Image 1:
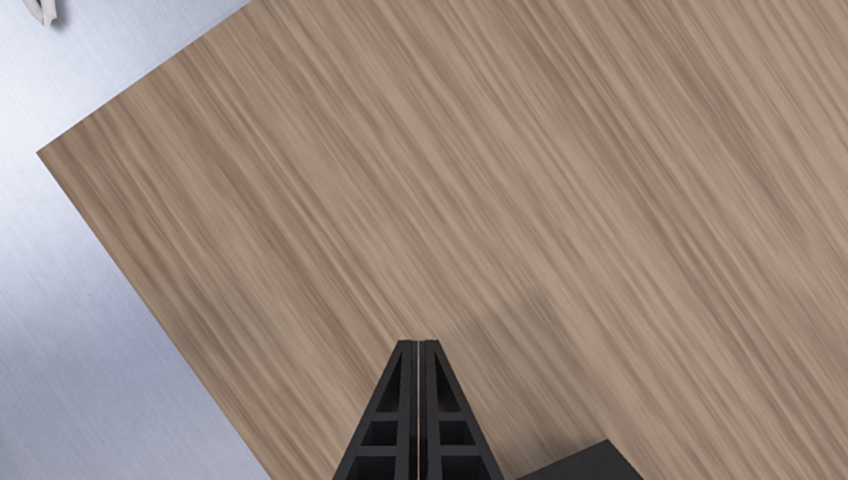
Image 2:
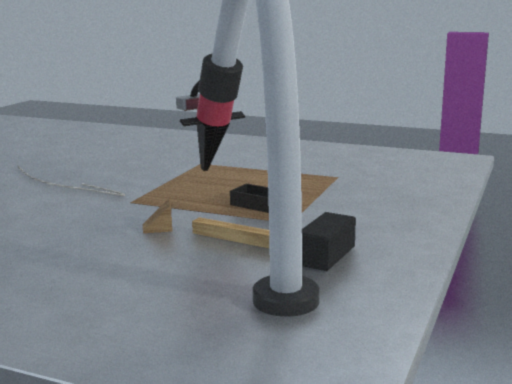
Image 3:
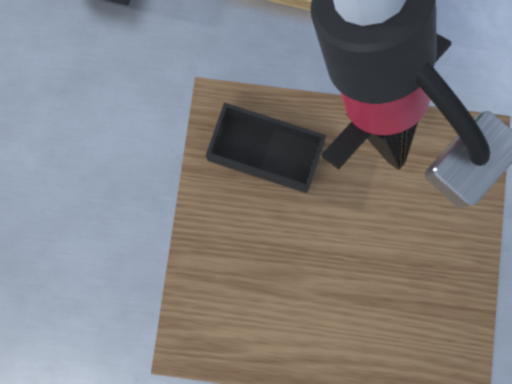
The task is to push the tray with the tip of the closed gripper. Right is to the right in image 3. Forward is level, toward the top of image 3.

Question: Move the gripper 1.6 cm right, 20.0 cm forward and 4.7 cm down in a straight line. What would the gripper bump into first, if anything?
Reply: The wedge
